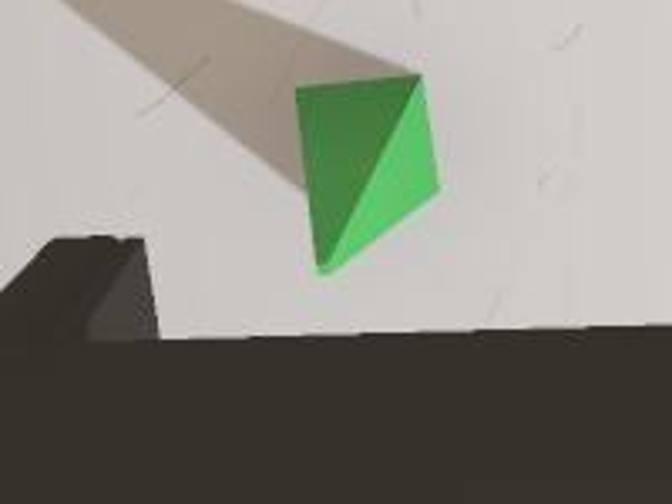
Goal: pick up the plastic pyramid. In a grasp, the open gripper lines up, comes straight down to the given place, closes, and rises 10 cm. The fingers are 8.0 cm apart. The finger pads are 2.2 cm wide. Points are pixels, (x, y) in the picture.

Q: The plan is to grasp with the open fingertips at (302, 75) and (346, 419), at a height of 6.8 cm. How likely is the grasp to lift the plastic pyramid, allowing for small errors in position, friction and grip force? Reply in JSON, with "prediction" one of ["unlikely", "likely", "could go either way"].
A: {"prediction": "could go either way"}
